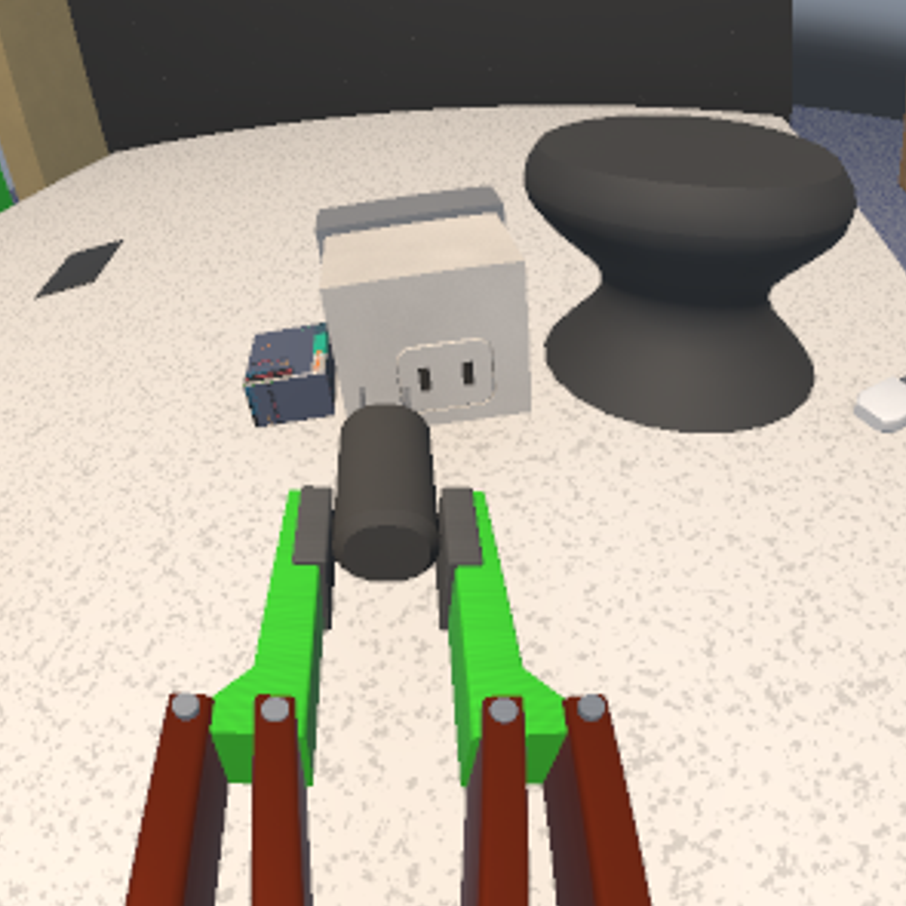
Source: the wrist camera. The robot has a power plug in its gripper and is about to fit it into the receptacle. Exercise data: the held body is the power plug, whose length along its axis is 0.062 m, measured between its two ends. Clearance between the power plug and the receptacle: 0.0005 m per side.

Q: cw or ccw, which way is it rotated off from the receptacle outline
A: cw

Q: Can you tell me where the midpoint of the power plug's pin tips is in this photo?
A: [384, 395]

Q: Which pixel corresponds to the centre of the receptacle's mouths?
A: [446, 376]

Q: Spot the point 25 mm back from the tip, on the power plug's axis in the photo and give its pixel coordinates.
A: [385, 449]

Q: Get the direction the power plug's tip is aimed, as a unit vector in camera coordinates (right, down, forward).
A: [0.01, -0.63, 0.78]

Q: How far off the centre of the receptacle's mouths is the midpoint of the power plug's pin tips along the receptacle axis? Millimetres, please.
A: 5.6 mm

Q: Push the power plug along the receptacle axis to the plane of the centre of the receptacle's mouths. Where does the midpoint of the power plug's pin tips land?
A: [383, 385]

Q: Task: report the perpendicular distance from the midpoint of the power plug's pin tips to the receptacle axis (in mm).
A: 18.5
